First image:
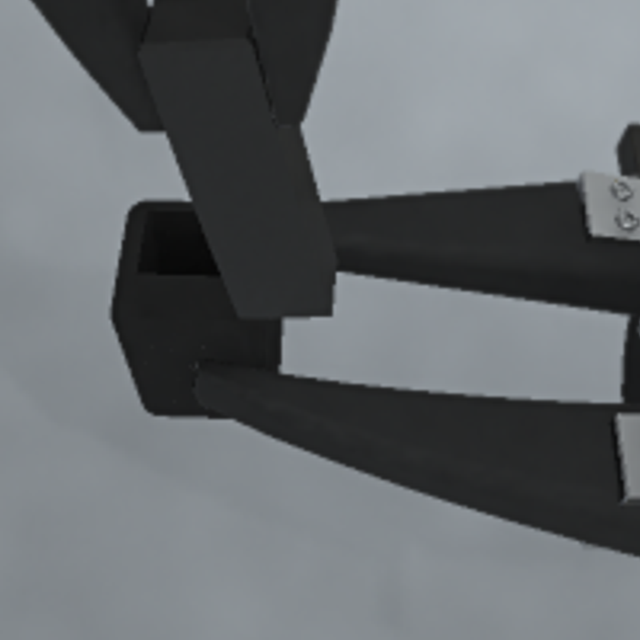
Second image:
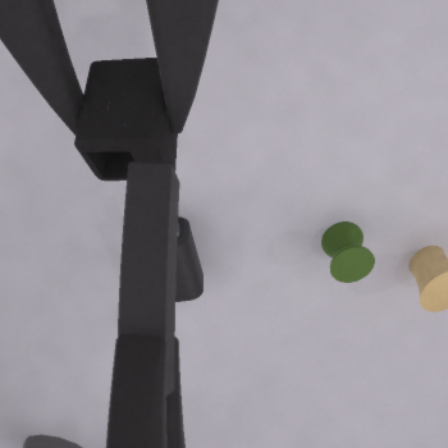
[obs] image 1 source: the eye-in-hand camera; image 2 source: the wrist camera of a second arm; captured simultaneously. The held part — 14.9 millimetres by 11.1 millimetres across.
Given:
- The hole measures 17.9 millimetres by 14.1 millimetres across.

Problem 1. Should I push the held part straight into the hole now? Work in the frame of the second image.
No. Swing the held part's back end 7.7° toward the camera, pivoting on its tip. Twist it 2.2° counterclockwise, as seen from its back end. Shift the held part 12 mm left and 24 mm away from the camera. Then slide it straight in.
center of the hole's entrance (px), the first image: x=190, y=242
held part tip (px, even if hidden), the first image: x=289, y=292
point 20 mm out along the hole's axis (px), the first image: x=174, y=169
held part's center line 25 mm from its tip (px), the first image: x=254, y=189
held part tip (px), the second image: x=155, y=170
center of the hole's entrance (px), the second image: x=115, y=165
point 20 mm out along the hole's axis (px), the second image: x=109, y=224
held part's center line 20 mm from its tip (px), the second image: x=150, y=245
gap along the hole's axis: 12 mm
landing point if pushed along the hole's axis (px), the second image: x=158, y=131
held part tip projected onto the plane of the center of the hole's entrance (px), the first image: x=295, y=332
